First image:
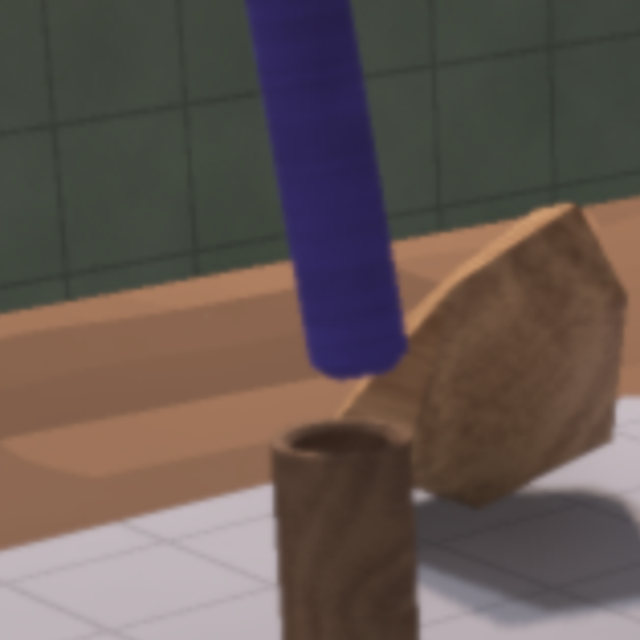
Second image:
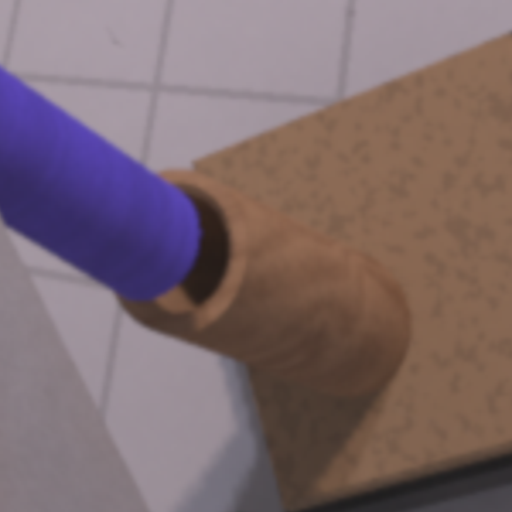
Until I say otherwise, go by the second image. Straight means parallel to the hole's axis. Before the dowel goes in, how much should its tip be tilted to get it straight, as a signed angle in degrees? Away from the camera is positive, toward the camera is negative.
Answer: +5°
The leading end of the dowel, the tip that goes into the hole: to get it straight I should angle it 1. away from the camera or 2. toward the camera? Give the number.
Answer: 1
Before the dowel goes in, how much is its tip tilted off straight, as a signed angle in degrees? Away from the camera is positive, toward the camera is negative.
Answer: -5°
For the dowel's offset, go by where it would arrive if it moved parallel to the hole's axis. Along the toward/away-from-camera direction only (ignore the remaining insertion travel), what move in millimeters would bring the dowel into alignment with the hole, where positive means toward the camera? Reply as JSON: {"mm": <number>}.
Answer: {"mm": -3}
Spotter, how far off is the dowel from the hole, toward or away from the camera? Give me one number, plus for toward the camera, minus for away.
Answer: +3 mm
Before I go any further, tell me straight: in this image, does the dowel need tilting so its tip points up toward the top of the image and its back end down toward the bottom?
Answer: Yes
